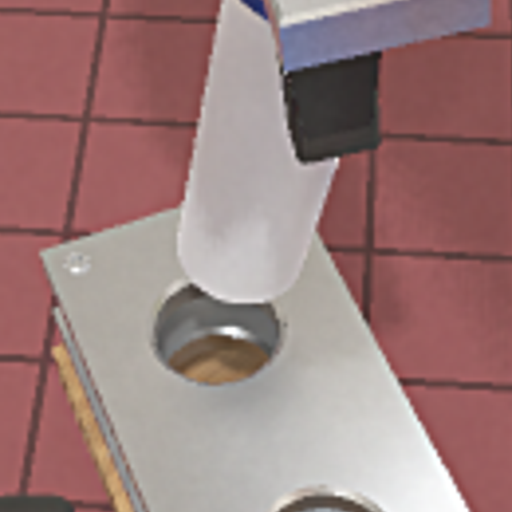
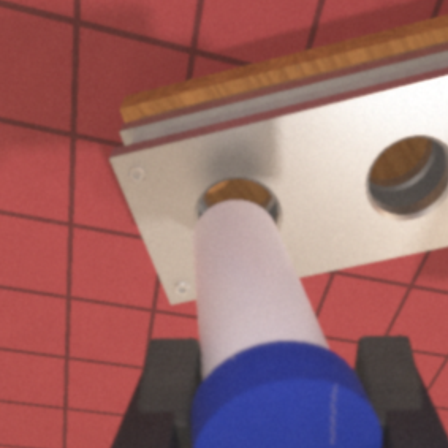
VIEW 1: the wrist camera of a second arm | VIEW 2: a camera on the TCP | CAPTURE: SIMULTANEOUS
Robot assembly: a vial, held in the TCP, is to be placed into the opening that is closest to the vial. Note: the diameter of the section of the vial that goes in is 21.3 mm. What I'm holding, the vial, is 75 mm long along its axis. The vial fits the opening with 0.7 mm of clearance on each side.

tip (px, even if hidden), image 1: (239, 252)
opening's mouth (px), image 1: (216, 326)
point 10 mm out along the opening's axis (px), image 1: (215, 293)
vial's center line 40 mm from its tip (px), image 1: (281, 95)
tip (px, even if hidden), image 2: (235, 240)
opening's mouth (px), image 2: (238, 218)
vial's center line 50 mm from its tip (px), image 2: (263, 352)
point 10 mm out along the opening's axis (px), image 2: (239, 237)
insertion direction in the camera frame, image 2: [-0.05, -0.65, 0.76]
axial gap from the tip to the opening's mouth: 19.0 mm
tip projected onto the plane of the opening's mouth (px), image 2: (234, 204)
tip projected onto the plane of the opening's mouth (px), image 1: (241, 317)

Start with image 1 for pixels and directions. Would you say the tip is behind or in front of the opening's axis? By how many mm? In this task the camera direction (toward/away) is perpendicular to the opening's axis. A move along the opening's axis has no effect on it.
behind, 1.6 mm

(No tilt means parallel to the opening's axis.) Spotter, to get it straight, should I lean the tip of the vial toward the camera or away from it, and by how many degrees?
Toward the camera, 3.9°

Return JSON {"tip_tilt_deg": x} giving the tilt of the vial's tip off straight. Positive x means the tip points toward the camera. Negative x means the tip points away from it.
{"tip_tilt_deg": -3.9}

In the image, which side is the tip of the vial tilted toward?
Left

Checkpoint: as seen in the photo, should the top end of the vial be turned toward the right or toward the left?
left
